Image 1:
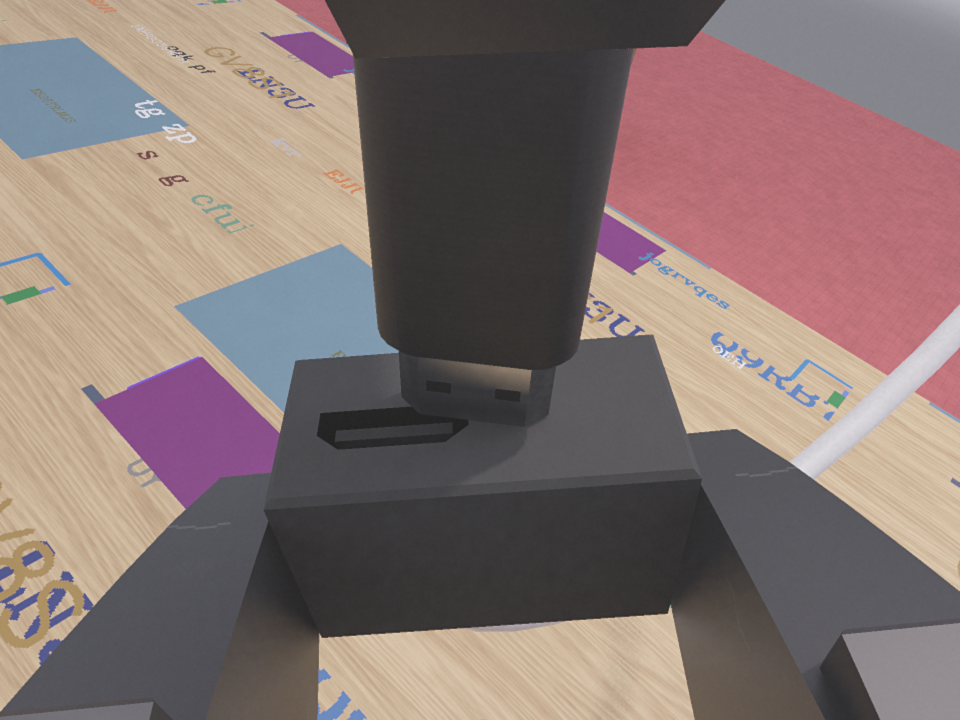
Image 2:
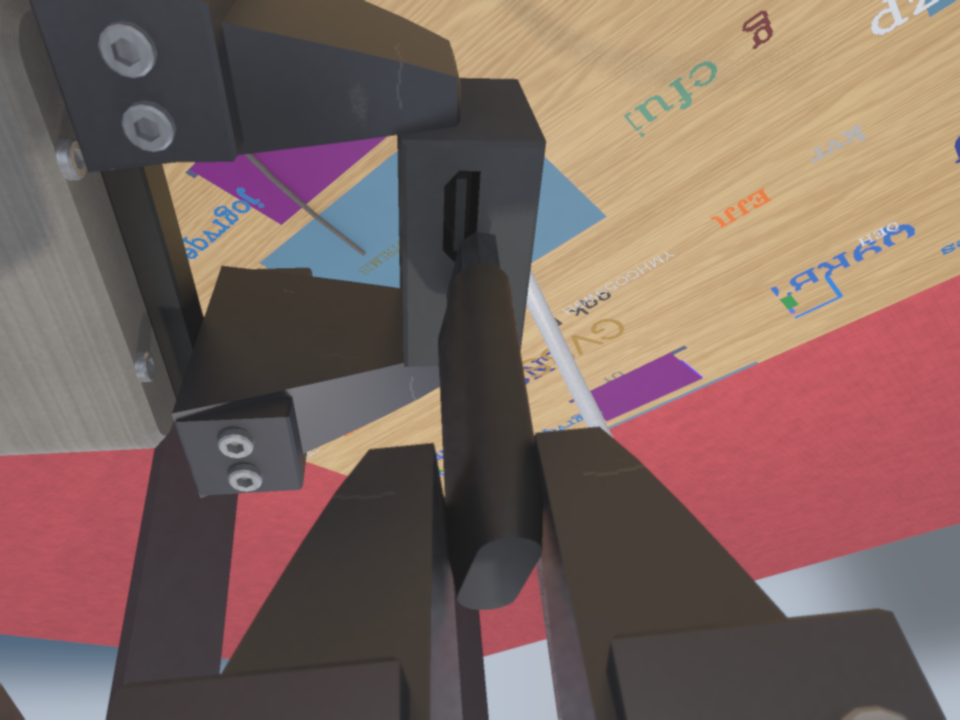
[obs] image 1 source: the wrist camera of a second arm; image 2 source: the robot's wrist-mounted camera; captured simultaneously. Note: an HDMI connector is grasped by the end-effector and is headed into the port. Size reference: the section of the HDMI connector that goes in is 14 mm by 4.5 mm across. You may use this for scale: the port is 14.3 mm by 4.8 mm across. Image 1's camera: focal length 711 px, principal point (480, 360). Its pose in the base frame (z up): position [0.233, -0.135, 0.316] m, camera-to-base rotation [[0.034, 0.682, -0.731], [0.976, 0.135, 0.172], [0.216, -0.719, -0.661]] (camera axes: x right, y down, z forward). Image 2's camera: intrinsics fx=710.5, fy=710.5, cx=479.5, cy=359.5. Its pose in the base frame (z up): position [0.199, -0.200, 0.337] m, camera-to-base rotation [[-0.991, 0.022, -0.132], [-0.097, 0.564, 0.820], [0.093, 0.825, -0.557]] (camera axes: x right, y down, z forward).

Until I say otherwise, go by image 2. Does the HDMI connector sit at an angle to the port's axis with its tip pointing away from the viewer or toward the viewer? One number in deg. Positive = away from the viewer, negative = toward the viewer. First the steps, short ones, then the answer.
If it were straight, the HDMI connector would be seen about 33° from end-on
It's seen about 38° from end-on
Its tail end leans 38 - 33 = 5° away from the viewer, so its tip points toward the viewer
Final answer: -5

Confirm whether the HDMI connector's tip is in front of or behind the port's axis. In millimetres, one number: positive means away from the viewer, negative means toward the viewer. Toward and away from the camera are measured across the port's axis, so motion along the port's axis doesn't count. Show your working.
Image 2: tip at (468, 270), port at (460, 219)
Image 1: tip at (475, 404), port at (392, 426)
Let g be the gap along the axis, d the offset away from image 2's camera, and s the offset to the right in image 2
s ≈ -0.3 mm
In image 2 it looks 7.4 mm out along the axis: 0.49 g + 0.87 d = 7.4
In image 1 it looks 0.3 mm out along the axis: 0.68 g + 0.01 d + 0.73 s = 0.3
Solving: g = 0.6 mm, d = 8.1 mm
Final answer: 8.1

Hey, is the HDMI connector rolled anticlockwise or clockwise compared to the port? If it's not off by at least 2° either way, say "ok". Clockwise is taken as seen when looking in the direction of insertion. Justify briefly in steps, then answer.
Across its tip, its midline runs from (453, 268) to (483, 272)
Matched to the port, that would run from (452, 270) to (483, 270)
So it's rolled about 10° clockwise
Final answer: Clockwise

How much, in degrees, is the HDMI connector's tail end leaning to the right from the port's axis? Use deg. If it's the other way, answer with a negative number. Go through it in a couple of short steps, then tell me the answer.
Tip at (468, 270)
30 mm back along its center line: (483, 431)
If it were straight, that would be at (495, 415)
The difference has a component of 14.7 px to the left
At about 8.75 px/mm, that's 14.7 / 8.75 = 1.7 mm
Its tail end leans asin(1.7 / 30) = 3° that way, so its tip points to the right
Final answer: -3
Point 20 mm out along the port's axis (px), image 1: (354, 249)
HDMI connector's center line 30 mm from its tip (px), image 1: (488, 99)
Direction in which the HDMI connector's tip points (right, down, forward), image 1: [-0.03, 0.71, 0.71]
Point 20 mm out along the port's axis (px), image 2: (476, 302)
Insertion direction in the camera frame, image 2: [-0.12, -0.64, 0.76]
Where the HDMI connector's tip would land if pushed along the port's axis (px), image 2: (467, 267)
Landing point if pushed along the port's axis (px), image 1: (475, 409)

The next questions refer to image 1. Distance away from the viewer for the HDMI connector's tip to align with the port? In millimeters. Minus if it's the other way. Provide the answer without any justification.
-0.4
